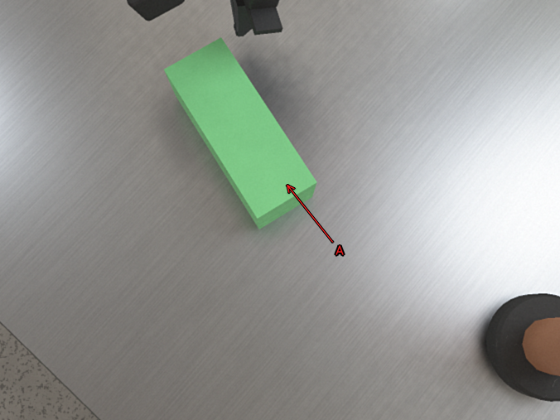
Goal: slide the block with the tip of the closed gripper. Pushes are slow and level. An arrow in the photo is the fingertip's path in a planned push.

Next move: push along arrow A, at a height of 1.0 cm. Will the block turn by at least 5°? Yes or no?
No
